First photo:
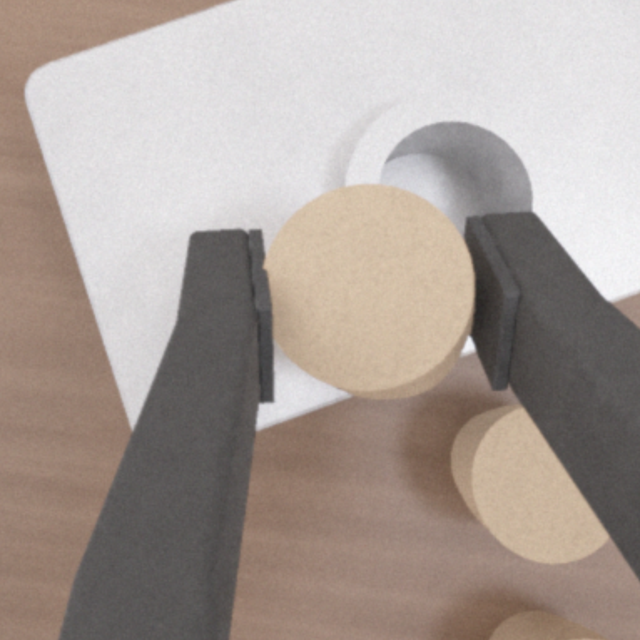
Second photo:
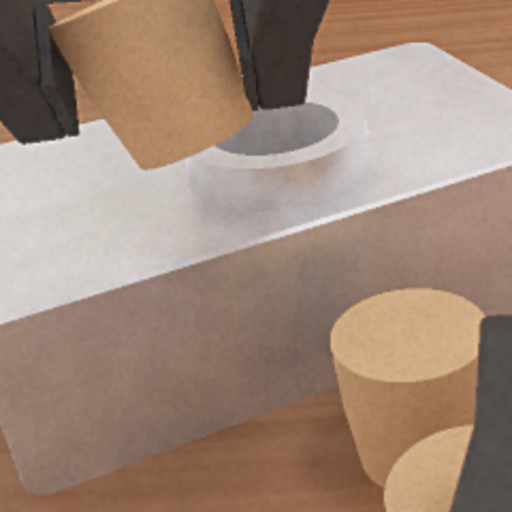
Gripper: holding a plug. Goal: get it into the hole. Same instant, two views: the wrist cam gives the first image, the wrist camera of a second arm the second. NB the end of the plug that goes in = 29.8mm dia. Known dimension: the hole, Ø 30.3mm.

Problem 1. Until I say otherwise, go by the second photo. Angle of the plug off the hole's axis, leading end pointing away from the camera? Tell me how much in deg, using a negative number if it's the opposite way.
-12.1
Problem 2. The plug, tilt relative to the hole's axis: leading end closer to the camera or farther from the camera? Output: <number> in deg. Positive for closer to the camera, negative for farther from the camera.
12.1
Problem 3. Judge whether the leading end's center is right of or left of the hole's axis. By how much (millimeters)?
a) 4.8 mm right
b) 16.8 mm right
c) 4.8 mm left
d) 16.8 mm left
d
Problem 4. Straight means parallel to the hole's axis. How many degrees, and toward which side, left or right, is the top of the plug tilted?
15.8 degrees, left
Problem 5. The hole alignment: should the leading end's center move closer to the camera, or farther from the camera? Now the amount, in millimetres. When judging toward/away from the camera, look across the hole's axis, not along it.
farther, 24.3 mm
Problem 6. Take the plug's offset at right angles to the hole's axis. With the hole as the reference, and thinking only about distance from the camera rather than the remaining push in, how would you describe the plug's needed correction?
Further from the camera
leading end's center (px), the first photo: [391, 326]
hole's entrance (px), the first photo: [455, 195]
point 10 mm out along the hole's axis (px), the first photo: [468, 187]
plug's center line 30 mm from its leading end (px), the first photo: [365, 285]
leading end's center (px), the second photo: [197, 140]
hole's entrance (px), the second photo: [274, 126]
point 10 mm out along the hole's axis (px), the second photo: [267, 86]
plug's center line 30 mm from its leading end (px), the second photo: [127, 2]
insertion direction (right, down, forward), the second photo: [0.07, 0.85, 0.52]
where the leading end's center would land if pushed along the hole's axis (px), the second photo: [205, 184]
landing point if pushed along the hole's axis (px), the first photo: [382, 327]
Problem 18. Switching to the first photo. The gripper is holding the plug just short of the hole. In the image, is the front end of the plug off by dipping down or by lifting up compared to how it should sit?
down
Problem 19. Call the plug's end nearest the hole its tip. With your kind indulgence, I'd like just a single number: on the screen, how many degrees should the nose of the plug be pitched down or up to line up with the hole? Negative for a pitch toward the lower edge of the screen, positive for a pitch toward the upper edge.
+10.6°
